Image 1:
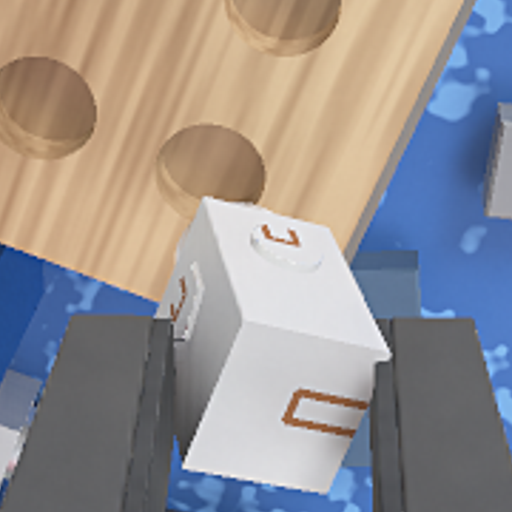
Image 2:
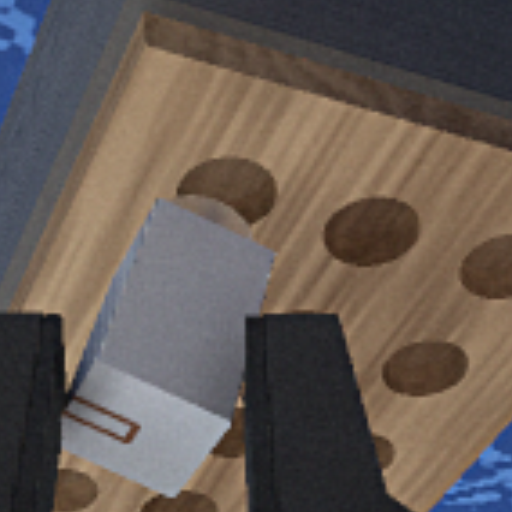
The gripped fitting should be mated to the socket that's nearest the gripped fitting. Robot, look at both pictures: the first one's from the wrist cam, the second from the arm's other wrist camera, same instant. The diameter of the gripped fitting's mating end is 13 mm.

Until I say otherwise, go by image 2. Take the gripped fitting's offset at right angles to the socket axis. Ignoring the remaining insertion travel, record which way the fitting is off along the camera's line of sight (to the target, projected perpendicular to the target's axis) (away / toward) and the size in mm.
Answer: Toward, 4 mm
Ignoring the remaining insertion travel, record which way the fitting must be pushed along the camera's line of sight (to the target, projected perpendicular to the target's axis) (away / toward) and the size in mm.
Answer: Away, 4 mm
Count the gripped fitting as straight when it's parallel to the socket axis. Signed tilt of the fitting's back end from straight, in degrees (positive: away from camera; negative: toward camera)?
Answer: -2°
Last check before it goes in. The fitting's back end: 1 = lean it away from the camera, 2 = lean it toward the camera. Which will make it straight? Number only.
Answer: 1
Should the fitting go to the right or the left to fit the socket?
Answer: It should go to the right.
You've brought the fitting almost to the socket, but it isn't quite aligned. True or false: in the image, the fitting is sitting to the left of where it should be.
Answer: True
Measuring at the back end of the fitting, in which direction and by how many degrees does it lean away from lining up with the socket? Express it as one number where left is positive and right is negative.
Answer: +16°
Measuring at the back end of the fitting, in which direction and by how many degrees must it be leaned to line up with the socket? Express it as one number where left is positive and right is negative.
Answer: -16°
